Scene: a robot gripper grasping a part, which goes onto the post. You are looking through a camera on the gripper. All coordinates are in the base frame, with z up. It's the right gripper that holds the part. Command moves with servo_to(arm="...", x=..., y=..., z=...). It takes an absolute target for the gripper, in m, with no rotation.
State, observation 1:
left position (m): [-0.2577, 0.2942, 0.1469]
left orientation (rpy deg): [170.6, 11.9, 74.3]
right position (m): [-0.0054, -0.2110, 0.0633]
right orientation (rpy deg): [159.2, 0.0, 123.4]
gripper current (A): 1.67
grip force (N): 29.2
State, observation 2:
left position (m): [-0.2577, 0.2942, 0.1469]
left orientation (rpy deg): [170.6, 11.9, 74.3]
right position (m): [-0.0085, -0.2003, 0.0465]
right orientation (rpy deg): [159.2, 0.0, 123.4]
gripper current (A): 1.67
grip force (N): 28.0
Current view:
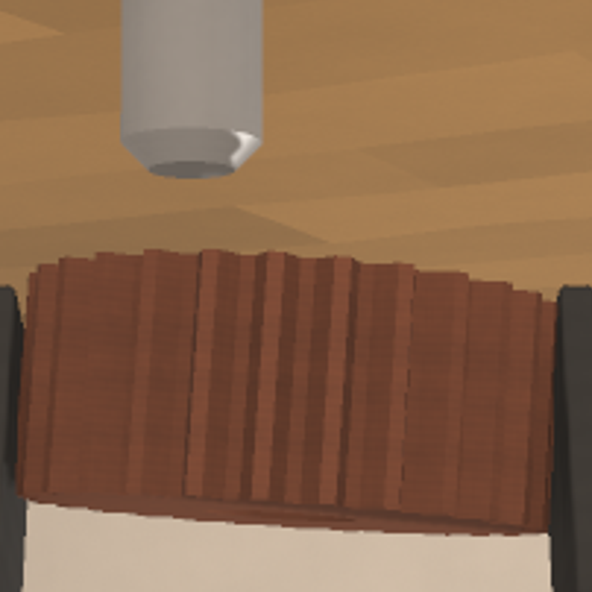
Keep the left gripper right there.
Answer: servo_to(arm="left", x=-0.2577, y=0.2942, z=0.1469)
